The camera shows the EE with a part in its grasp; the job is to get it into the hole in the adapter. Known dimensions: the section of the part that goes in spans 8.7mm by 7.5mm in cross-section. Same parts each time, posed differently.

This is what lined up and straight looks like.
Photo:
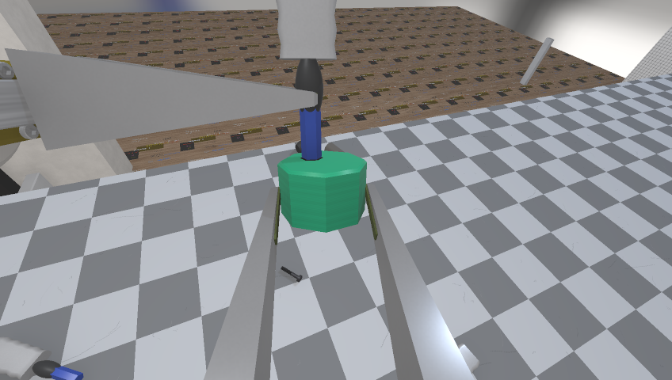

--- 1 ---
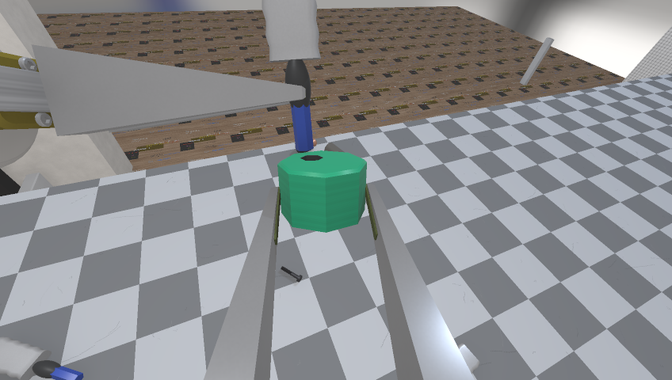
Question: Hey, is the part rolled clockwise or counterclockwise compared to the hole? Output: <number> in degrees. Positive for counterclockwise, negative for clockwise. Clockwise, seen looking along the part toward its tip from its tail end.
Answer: -8.2
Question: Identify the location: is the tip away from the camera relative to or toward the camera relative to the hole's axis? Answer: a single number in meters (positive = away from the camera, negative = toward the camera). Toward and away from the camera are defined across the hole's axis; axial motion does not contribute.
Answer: +0.0131

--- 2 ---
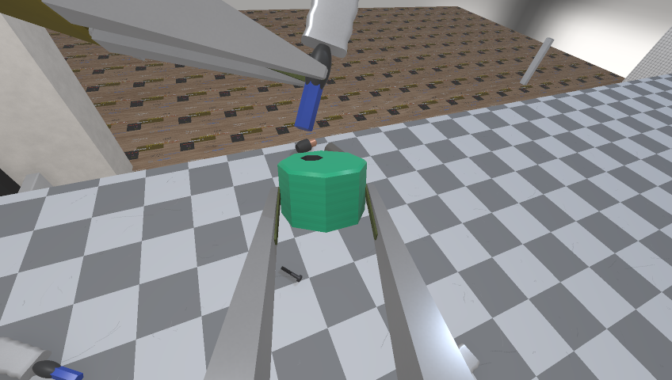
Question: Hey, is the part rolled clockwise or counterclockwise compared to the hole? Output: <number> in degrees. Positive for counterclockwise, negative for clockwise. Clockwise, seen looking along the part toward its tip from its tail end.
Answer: +2.7
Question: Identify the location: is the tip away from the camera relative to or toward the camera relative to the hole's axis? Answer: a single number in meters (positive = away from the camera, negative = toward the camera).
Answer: +0.0131

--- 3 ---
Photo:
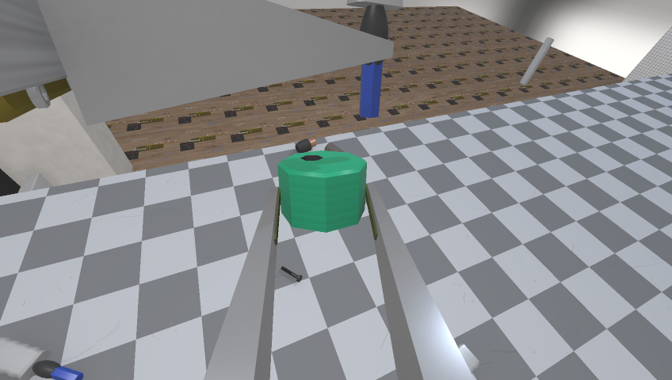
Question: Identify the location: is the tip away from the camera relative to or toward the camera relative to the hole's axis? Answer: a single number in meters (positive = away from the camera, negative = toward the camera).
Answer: +0.0030

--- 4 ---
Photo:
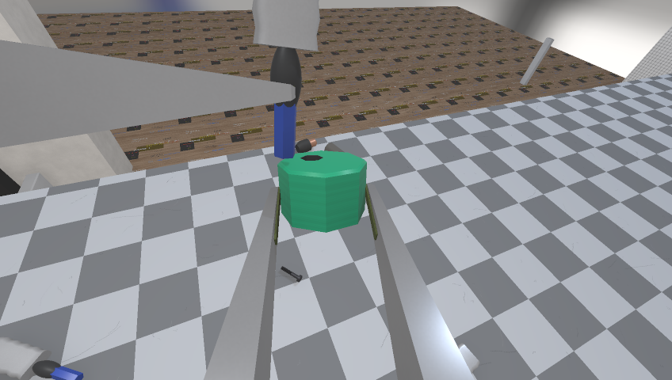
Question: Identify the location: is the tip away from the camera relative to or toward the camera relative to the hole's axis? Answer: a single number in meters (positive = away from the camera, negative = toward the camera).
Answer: -0.0073

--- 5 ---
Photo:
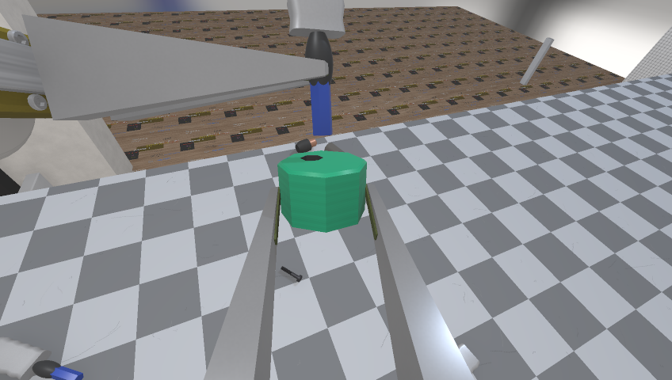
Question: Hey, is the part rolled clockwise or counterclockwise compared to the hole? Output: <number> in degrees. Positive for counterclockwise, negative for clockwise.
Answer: +16.5

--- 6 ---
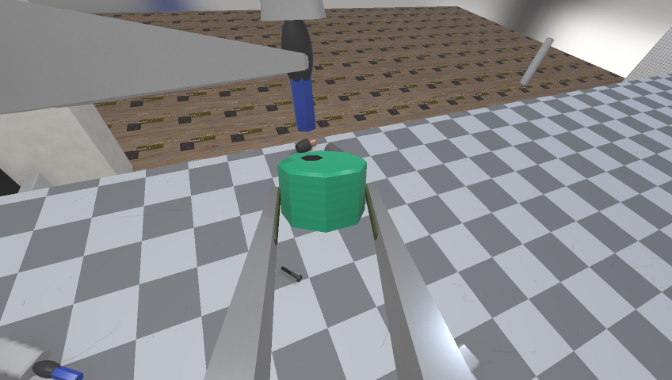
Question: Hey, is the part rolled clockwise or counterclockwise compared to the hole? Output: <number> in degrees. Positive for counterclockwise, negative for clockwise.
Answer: -19.6
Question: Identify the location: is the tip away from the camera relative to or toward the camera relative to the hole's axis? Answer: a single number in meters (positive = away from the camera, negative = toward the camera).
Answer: -0.0001

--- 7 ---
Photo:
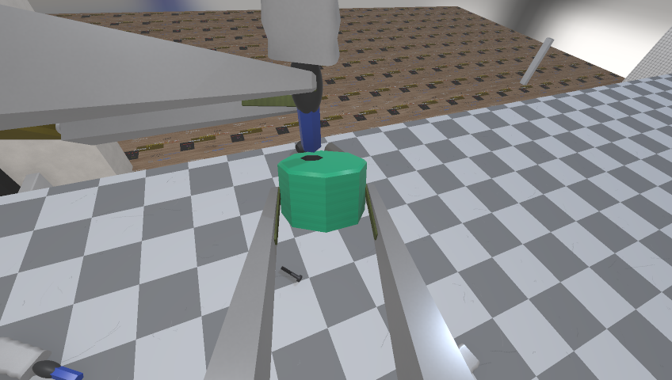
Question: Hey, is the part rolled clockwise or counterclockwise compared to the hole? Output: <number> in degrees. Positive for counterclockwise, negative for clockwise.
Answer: -15.3
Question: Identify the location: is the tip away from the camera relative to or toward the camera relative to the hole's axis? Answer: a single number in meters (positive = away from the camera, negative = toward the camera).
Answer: -0.0020
